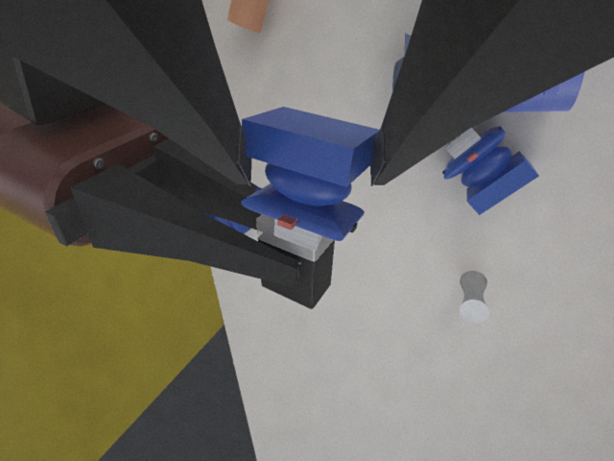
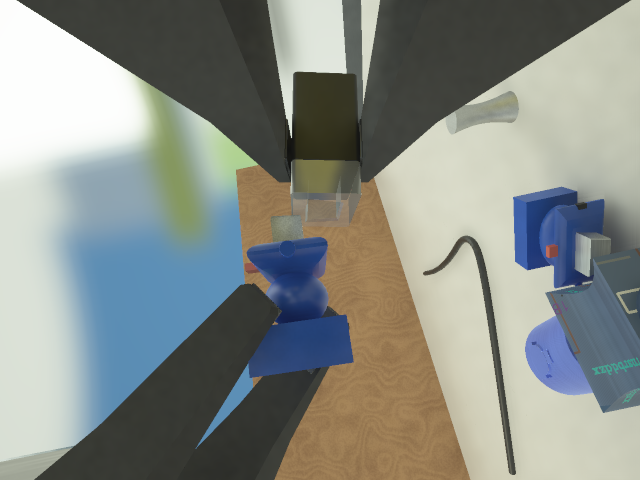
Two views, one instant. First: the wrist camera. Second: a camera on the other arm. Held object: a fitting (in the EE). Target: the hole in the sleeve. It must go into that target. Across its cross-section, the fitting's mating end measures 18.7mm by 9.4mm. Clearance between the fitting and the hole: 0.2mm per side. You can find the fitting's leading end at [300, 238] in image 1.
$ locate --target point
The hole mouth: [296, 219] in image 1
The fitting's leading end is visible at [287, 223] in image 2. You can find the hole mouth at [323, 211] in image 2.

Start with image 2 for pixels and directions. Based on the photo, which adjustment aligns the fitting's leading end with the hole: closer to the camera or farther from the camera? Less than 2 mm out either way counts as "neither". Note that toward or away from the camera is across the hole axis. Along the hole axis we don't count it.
Closer
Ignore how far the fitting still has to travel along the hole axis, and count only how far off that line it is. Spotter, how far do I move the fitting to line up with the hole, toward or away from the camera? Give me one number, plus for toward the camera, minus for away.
+8.5 mm
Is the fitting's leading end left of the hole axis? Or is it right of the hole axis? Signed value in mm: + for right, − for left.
-11.5
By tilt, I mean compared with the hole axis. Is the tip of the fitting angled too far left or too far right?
Too far left
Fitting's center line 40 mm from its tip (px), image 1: [311, 140]
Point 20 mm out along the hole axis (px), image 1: [297, 178]
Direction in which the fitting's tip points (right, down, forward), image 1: [-0.11, 0.85, 0.51]
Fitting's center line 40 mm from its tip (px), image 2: [302, 346]
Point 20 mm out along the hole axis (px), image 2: [323, 274]
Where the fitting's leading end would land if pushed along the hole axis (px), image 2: [287, 220]
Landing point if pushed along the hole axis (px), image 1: [300, 240]
